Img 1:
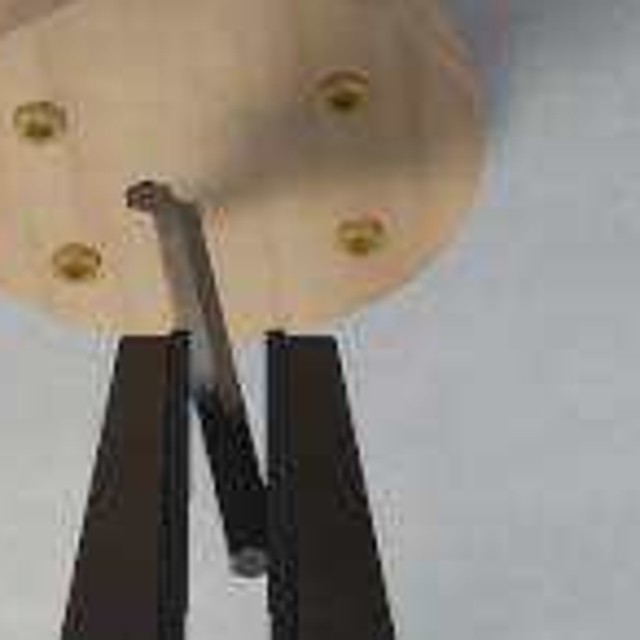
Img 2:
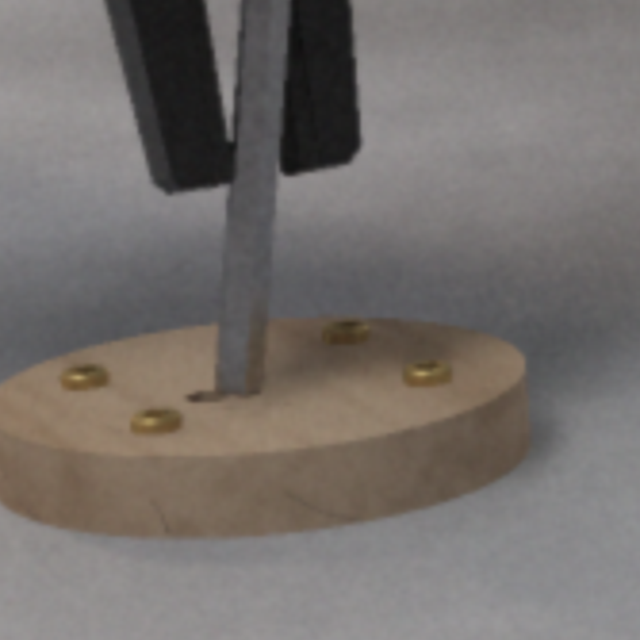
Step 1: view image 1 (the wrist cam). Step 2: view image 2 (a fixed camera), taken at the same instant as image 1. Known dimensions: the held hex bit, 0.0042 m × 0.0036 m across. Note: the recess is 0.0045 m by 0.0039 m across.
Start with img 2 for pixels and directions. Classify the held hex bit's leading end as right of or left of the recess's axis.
right
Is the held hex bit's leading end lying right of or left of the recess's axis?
right
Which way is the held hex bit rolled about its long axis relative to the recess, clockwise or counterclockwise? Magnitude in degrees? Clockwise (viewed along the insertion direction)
Unclear from this view: probably between 29° clockwise and 2° counterclockwise. I'd look again from closer, or from another side.
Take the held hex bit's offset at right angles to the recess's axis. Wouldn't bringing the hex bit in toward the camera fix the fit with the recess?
No
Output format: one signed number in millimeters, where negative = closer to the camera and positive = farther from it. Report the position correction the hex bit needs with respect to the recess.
1.2
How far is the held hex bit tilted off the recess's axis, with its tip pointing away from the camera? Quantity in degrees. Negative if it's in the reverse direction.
-4
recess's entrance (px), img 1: [149, 197]
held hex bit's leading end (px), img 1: [174, 213]
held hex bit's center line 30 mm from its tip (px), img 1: [246, 523]
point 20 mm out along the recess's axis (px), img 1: [150, 403]
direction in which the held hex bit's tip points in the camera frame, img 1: [-0.19, -0.68, 0.71]
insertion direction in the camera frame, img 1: [-0.03, -0.71, 0.70]
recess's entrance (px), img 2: [209, 396]
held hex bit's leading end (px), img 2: [238, 392]
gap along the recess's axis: 0.0004 m
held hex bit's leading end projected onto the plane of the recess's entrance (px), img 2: [238, 397]
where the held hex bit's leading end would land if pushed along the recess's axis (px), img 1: [174, 209]
